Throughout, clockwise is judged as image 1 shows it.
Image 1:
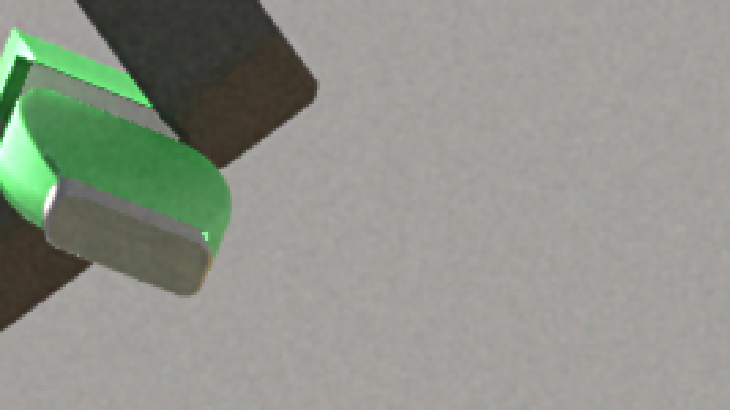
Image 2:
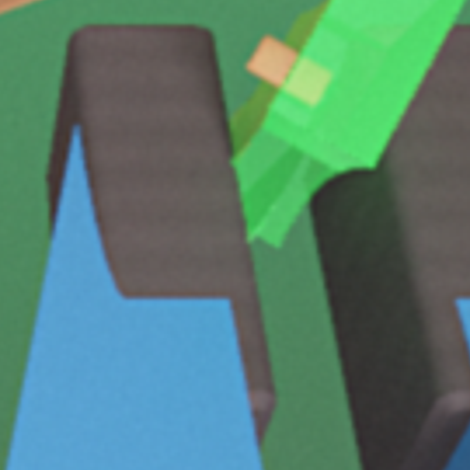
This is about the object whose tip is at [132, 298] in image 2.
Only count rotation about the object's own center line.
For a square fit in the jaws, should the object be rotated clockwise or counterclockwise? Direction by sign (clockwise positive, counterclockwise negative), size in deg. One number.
32
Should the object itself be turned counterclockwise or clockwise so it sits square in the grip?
Clockwise
